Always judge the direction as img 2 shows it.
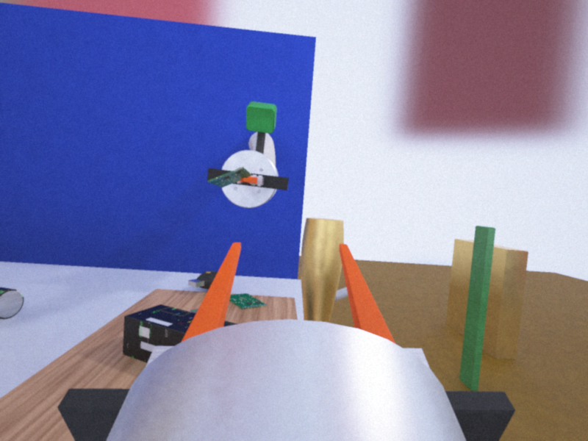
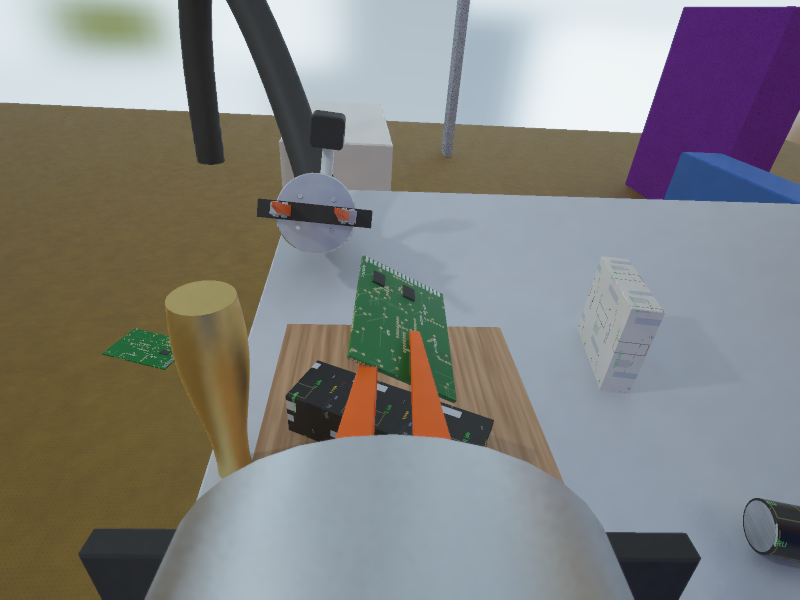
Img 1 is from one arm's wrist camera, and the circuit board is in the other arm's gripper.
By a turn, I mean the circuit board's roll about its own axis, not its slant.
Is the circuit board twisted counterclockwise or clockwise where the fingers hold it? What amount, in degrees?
29 deg clockwise
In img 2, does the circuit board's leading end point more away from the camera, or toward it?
Away
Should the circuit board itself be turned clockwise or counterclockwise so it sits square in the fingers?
Counterclockwise
